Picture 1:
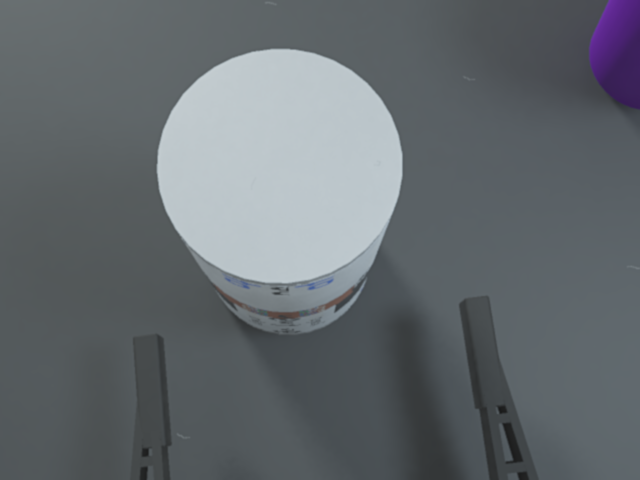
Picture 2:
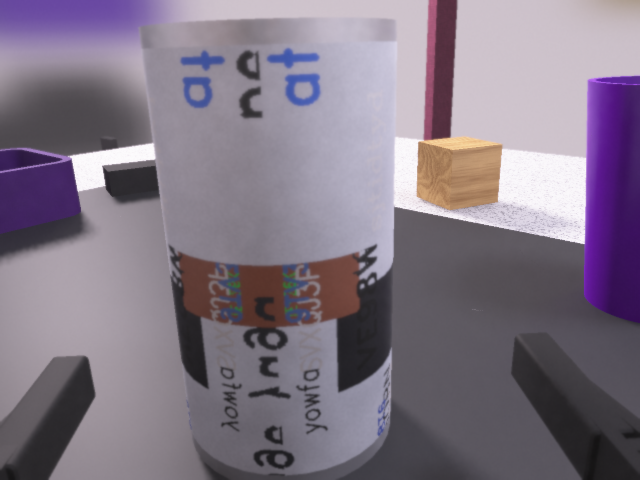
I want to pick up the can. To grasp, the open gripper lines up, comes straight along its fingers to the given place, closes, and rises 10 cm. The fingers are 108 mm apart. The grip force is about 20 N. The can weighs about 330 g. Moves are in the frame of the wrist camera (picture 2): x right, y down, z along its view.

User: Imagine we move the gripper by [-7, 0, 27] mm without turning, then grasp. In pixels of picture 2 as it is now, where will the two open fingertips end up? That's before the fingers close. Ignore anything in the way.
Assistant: [106, 353] and [458, 336]

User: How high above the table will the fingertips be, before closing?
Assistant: 30 mm

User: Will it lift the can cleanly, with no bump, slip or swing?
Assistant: Yes
